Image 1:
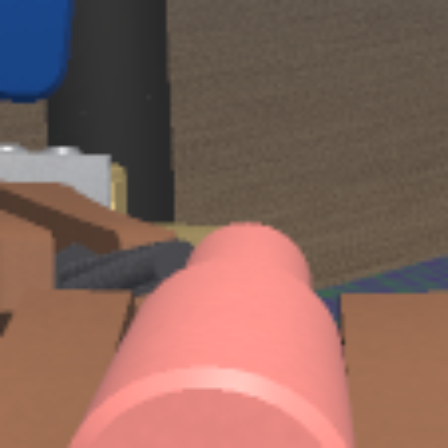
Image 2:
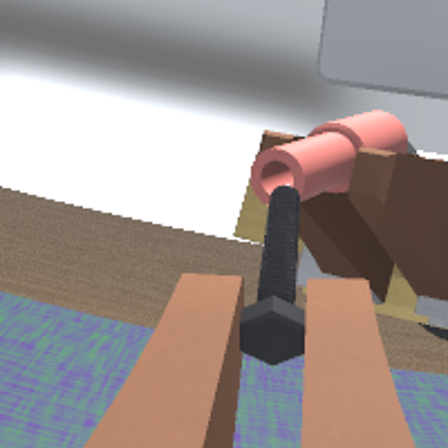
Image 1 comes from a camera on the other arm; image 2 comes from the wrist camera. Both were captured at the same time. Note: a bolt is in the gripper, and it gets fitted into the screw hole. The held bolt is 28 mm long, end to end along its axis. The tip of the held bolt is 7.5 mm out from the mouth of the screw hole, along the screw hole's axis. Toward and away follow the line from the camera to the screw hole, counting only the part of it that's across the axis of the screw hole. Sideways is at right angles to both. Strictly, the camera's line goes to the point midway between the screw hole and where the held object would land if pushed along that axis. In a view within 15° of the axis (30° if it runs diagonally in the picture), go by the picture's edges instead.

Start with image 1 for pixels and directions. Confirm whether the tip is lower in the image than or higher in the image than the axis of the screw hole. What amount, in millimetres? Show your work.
Tip at [178, 264], screw hole at [247, 285]
Gap along the axis ≈ 7.5 mm
Pushed straight in, it lands at [168, 286]
Its miss has a component of 2.7 px down in the image
Scale that way ≈ 14.31 px/mm
Offset = 2.7 / 14.31 = 0.2 mm
Answer: lower, 0.2 mm

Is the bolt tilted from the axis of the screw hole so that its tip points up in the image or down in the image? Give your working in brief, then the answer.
Tip at [178, 264]
20 mm back along its center line: [97, 279]
If it were straight, that would be at [198, 218]
The difference has a component of 56.8 px down in the image
At about 11.14 px/mm, that's 56.8 / 11.14 = 5.1 mm
Its tail end leans asin(5.1 / 20) = 15° that way, so its tip points up in the image
Answer: up

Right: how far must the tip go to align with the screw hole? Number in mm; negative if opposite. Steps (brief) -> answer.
Tip at [178, 264], screw hole at [247, 285]
Gap along the axis ≈ 7.5 mm
Pushed straight in, it lands at [168, 286]
Its miss has a component of 78.6 px left
Scale that way ≈ 14.86 px/mm
Offset = 78.6 / 14.86 = 5.3 mm
Answer: +5.3
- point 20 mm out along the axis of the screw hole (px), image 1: [255, 232]
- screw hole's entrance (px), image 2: [276, 178]
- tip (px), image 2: [285, 197]
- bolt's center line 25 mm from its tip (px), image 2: [274, 321]
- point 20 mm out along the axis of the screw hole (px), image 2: [195, 207]
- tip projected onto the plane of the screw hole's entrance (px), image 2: [310, 187]
